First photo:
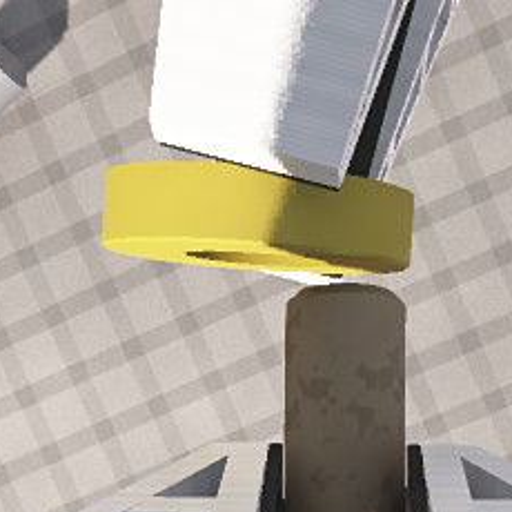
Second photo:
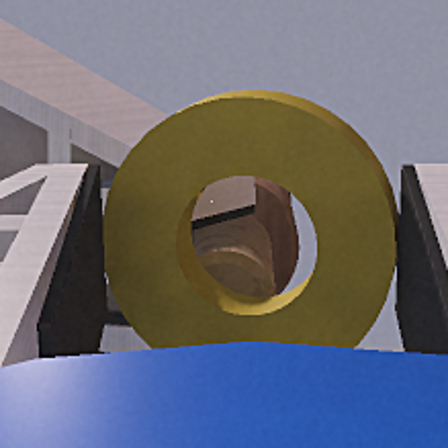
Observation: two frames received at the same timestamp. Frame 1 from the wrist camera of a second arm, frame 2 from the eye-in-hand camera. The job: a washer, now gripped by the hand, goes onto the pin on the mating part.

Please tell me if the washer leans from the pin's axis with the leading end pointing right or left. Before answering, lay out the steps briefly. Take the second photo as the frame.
Leading end at (257, 231)
10 mm back along its center line: (236, 258)
If it were straight, that would be at (258, 251)
The difference has a component of 21.8 px left
At about 12.58 px/mm, that's 21.8 / 12.58 = 1.7 mm
Its tail end leans asin(1.7 / 10) = 10° that way, so its leading end points right
Answer: right
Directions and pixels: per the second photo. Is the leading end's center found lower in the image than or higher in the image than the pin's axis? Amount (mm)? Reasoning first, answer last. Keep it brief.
Leading end at (257, 231), pin at (224, 303)
Gap along the axis ≈ 3.5 mm
Pushed straight on, it lands at (257, 225)
Its miss has a component of 78.4 px toward the top of the picture
Scale that way ≈ 10.92 px/mm
Offset = 78.4 / 10.92 = 7.2 mm
Answer: 7.2 mm higher
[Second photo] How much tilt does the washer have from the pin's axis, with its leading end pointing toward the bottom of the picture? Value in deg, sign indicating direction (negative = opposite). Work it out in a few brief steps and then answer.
Leading end at (257, 231)
10 mm back along its center line: (236, 258)
If it were straight, that would be at (258, 251)
The difference has a component of 7.0 px toward the bottom of the picture
At about 12.38 px/mm, that's 7.0 / 12.38 = 0.6 mm
Its tail end leans asin(0.6 / 10) = 3° that way, so its leading end points toward the top of the picture
Answer: -3
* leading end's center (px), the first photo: (257, 259)
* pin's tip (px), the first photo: (345, 294)
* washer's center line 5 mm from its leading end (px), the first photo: (261, 196)
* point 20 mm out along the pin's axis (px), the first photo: (347, 48)
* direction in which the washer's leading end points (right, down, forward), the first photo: [-0.07, 0.99, 0.09]
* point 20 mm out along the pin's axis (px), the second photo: (218, 360)
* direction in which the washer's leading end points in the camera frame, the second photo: [0.15, -0.21, 0.97]
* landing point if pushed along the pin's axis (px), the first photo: (257, 302)
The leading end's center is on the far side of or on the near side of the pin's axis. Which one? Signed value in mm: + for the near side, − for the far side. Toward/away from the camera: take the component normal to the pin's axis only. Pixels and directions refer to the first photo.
-3.3
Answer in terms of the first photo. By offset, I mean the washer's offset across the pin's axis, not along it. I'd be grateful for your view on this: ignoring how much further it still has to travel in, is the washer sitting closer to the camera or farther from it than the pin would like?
farther
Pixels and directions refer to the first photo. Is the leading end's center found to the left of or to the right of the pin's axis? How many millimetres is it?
7.1 mm left
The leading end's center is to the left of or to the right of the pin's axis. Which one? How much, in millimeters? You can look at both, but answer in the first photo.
7.1 mm left
